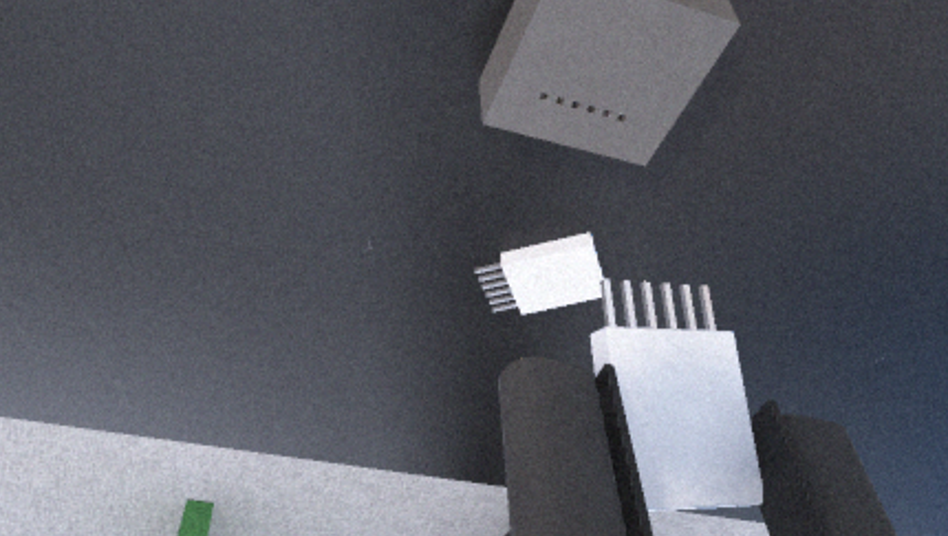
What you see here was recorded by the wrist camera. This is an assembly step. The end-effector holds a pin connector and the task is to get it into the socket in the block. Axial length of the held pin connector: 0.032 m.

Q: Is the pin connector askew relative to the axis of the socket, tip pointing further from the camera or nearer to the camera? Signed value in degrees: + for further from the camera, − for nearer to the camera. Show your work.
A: If it were straight, the pin connector would be seen about 52° from end-on
It's seen about 74° from end-on
Its rear end leans 74 - 52 = 22° further from the camera, so its tip points nearer to the camera
Answer: -22

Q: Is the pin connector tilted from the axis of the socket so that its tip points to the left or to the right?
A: right

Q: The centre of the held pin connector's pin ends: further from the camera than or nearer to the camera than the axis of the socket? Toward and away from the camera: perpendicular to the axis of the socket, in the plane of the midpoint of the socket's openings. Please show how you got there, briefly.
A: Tip at (655, 283), socket at (583, 108)
Gap along the axis ≈ 52.9 mm
Pushed straight in, it lands at (600, 78)
Its miss has a component of 24.1 px nearer to the camera
Scale that way ≈ 3.97 px/mm
Offset = 24.1 / 3.97 = 6.1 mm
Answer: nearer

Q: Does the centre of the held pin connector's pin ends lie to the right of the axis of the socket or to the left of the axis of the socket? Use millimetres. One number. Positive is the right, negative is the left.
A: 4.7

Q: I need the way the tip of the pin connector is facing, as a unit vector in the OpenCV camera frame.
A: [-0.06, -0.93, 0.37]

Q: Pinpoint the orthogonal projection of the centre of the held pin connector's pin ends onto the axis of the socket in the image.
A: (630, 313)

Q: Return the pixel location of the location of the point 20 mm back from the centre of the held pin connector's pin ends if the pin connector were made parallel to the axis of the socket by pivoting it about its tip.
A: (685, 397)
